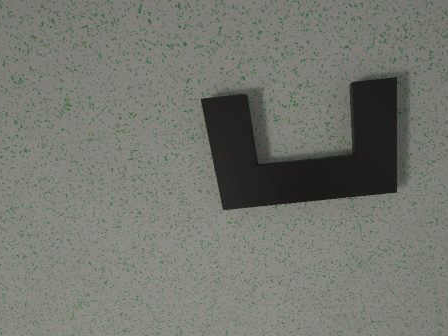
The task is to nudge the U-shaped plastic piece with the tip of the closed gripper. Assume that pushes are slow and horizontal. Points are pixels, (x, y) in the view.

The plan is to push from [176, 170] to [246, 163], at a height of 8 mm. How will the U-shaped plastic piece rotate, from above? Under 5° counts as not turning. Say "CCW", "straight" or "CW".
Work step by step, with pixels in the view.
In the view, it goes mostly right.
The center of mass is at [305, 158].
The push's line passes through the center of mass.
Pushing right, through the center of mass, slides it with almost no turn.
Answer: straight
